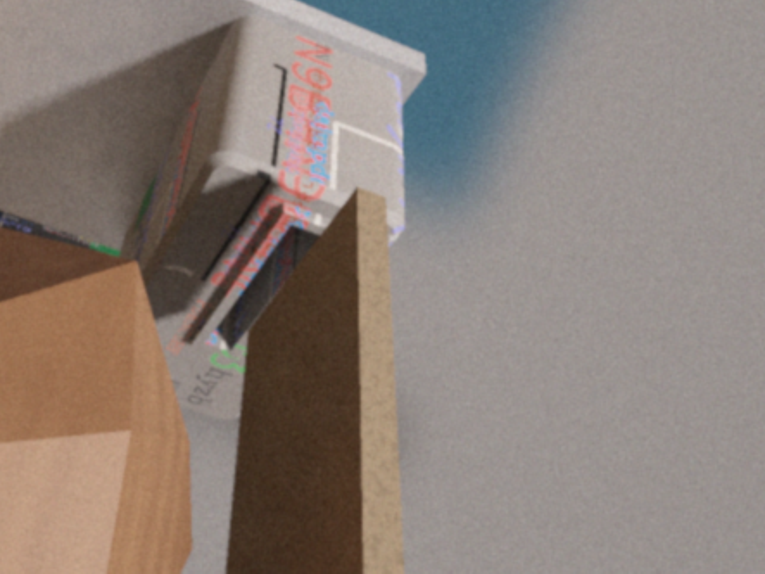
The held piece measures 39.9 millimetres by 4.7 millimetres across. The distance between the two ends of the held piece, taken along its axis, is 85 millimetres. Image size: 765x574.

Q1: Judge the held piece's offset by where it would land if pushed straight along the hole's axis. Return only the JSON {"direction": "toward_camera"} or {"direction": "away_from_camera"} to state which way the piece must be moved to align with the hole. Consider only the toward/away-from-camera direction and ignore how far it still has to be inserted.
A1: {"direction": "away_from_camera"}
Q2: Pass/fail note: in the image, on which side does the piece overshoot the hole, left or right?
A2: Right
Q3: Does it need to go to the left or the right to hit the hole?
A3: left
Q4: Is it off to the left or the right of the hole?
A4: right
